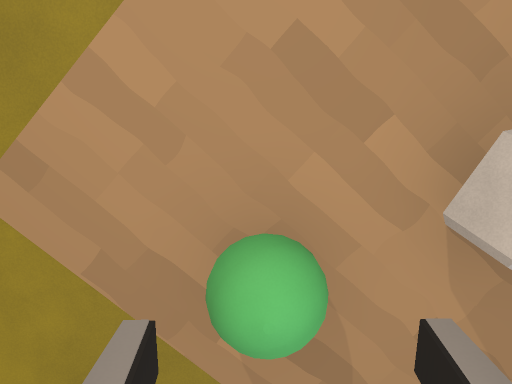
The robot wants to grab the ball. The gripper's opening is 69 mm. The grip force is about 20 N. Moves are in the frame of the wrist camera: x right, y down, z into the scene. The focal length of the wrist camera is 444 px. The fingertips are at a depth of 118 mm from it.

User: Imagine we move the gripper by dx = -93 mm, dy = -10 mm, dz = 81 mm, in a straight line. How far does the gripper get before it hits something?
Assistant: About 46 mm

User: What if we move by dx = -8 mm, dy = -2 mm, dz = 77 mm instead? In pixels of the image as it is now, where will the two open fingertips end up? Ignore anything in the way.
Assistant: (178, 281) and (335, 281)

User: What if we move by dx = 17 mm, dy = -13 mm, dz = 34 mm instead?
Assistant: (229, 274) and (430, 273)

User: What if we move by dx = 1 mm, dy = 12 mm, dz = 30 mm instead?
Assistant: (180, 351) and (387, 350)
